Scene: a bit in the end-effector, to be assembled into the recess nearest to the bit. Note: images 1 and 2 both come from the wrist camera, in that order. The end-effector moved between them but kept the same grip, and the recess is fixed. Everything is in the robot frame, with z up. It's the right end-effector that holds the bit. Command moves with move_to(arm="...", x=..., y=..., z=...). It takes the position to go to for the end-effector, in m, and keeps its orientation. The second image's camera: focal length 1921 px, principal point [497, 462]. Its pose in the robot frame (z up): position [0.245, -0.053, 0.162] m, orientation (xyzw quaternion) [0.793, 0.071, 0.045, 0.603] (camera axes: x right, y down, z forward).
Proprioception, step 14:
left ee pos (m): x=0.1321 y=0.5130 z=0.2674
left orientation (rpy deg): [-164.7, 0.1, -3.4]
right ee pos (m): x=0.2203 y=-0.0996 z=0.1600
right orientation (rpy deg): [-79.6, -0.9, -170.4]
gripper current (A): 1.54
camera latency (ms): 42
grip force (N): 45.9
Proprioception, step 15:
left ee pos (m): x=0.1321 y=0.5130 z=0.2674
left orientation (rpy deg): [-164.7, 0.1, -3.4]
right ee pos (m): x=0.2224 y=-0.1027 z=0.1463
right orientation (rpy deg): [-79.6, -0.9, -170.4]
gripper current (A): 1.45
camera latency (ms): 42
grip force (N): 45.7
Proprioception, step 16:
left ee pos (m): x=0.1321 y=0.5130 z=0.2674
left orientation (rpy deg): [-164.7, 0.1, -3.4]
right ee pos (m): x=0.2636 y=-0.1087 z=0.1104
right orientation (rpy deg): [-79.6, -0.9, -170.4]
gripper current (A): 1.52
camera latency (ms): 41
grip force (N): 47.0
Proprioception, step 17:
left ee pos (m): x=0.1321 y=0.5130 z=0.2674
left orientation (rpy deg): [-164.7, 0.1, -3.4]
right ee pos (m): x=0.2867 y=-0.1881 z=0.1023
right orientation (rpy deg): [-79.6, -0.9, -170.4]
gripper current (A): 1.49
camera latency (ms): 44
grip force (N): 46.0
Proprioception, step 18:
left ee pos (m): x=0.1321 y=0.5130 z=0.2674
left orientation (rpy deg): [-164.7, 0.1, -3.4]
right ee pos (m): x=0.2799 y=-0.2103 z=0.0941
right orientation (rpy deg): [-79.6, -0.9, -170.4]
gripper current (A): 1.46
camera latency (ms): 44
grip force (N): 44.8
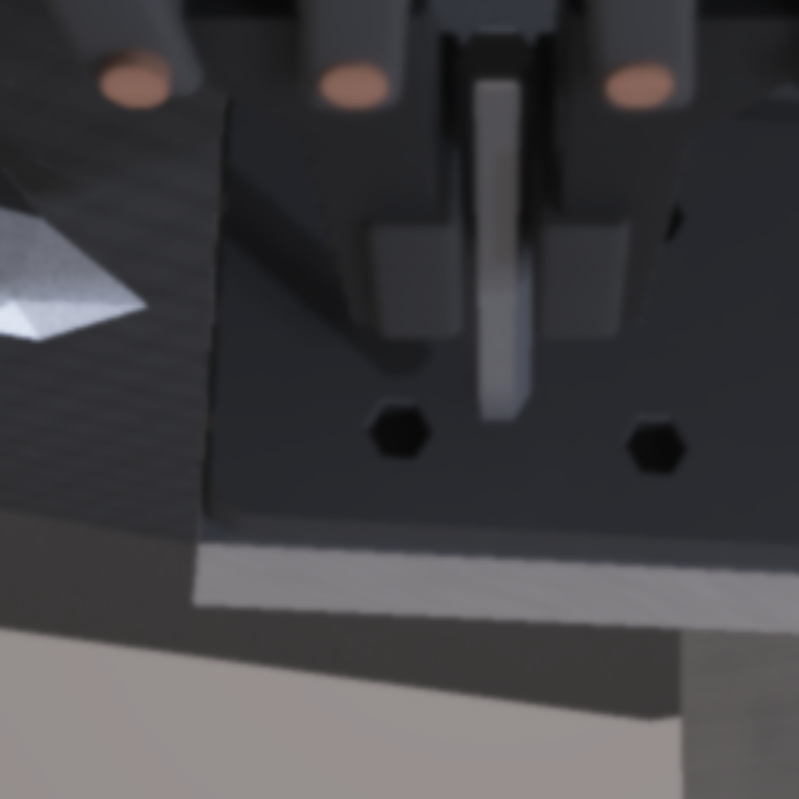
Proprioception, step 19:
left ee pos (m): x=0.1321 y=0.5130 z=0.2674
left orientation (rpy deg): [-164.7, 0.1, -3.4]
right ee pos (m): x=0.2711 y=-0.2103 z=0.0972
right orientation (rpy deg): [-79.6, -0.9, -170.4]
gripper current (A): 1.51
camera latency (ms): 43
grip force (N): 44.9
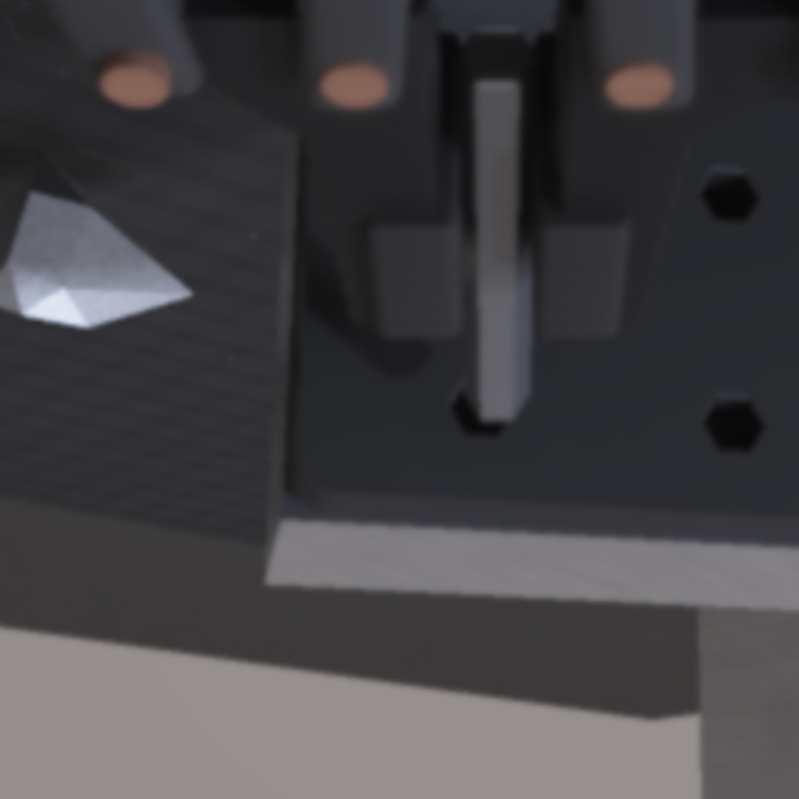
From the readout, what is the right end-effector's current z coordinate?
0.0972 m
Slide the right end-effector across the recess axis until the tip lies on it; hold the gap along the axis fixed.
move_to(arm="right", x=0.2707, y=-0.2103, z=0.0959)
